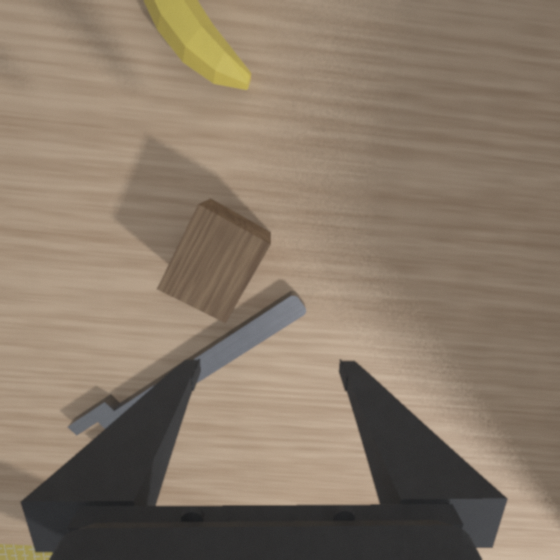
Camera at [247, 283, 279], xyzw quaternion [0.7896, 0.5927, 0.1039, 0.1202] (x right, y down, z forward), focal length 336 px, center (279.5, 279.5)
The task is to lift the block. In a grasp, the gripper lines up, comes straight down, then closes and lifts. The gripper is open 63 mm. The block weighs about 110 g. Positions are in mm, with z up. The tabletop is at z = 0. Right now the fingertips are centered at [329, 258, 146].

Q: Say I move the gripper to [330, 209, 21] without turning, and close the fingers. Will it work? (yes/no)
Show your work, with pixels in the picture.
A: Open fingertips: [176, 297] and [253, 297]
Their height above the table: 21 mm
Way in: clear.
The fingers overlap it by 28 mm from their tips.
They meet a corner or a slope.
That's too steep for friction to hold.
Answer: no
